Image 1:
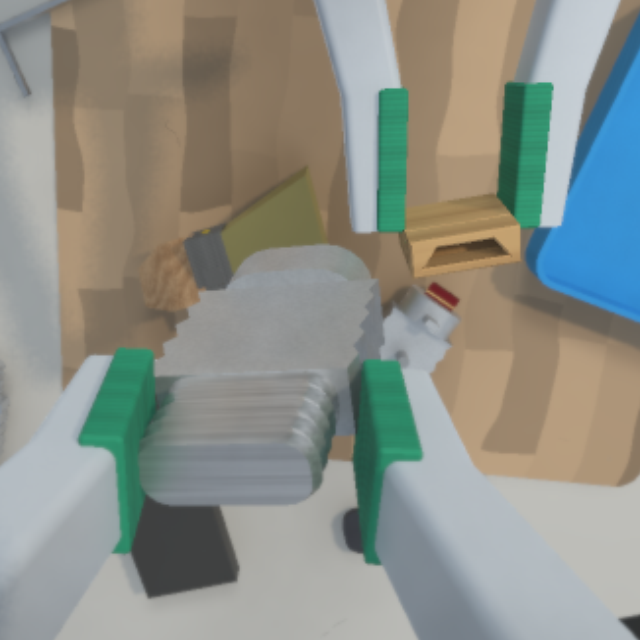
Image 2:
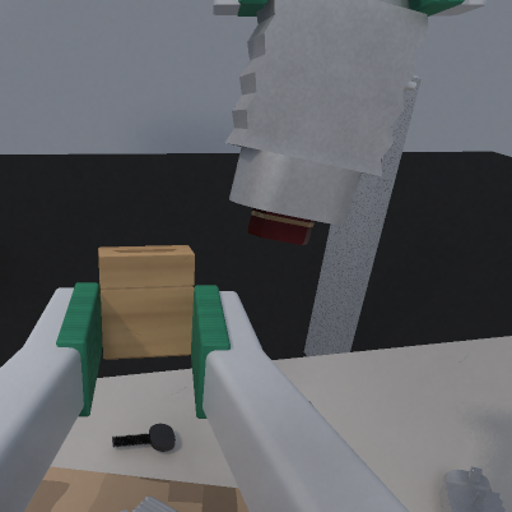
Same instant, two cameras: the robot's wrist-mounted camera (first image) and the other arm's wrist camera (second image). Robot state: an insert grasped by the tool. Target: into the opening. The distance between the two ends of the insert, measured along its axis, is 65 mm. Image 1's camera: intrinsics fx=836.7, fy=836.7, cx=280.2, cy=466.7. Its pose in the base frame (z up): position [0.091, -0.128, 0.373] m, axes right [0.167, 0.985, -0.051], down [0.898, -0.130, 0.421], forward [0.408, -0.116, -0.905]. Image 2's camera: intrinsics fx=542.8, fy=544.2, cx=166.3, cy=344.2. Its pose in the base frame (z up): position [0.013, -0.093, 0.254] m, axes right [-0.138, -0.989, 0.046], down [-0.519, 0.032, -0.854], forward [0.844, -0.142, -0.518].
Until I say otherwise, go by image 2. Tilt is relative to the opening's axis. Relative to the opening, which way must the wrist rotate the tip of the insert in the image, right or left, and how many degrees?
Right, 10 degrees
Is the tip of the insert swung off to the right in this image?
No.
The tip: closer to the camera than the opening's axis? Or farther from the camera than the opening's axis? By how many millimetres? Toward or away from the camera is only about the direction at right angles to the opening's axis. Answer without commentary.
farther, 6 mm
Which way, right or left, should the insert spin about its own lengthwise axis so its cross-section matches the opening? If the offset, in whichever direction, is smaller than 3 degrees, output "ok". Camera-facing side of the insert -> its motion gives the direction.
ok
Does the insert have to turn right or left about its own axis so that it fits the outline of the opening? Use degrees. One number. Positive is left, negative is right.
-1
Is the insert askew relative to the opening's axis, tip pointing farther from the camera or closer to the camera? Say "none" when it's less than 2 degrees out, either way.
closer
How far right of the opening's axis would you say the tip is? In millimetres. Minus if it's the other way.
30
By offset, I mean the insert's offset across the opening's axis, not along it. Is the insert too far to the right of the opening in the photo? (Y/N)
Y
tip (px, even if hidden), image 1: [308, 278]
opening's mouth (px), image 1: [465, 253]
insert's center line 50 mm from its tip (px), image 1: [248, 414]
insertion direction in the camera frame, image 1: [0.01, -0.53, 0.85]
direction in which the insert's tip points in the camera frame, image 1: [0.20, -0.57, 0.79]
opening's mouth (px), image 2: [145, 249]
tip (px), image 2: [279, 240]
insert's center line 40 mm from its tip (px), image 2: [333, 43]
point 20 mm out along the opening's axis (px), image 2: [145, 153]
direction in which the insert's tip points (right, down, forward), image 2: [-0.20, 0.92, 0.34]
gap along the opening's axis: 2 mm
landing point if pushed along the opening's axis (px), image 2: [278, 247]
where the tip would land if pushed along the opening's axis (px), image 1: [308, 275]
